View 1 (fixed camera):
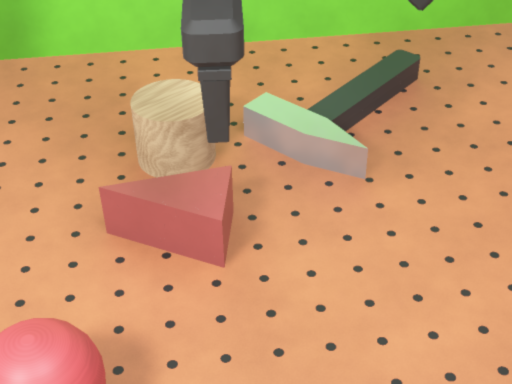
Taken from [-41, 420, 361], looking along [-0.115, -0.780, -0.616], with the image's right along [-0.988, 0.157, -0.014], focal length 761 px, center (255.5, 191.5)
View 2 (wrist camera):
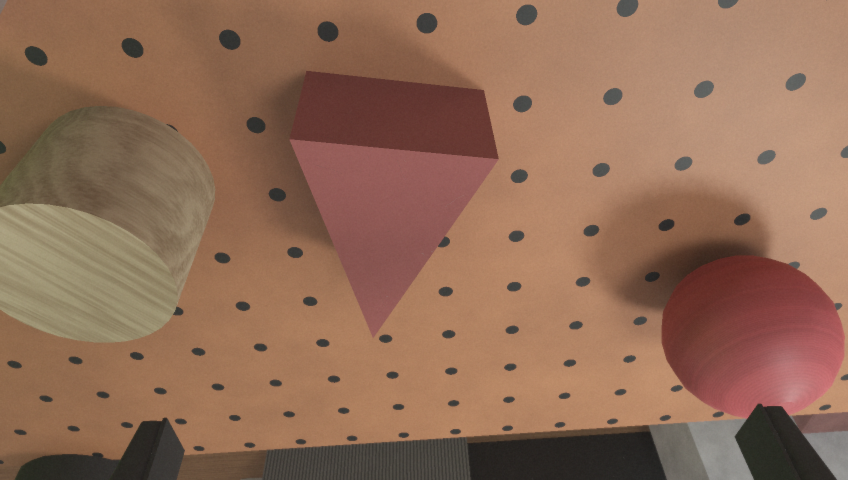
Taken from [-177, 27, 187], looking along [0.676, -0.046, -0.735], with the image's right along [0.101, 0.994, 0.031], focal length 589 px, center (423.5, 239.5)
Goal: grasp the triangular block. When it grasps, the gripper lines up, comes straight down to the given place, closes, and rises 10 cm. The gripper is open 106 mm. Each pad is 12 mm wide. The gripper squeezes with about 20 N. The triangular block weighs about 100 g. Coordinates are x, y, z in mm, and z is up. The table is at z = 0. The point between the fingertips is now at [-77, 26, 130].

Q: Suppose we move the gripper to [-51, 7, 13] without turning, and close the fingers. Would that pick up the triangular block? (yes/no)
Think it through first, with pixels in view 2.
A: Open fingertips: [244, 174] and [536, 170]
Their height above the table: 13 mm
Way in: clear.
The fingers overlap it by 30 mm from their tips.
Width at the pads: 44 mm
Once gripped, the pads press on it about 20° from head-on.
Weight: about 100 g
Center of mass: [387, 186], 1 mm horizontally from the middle of where it's gripped
The pads can hold that.
Answer: yes

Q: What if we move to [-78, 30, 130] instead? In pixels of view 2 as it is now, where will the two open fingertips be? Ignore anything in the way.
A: [197, 429] and [769, 415]

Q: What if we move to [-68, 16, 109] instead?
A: [175, 368] and [649, 358]

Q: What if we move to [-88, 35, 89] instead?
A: [248, 235] and [721, 228]
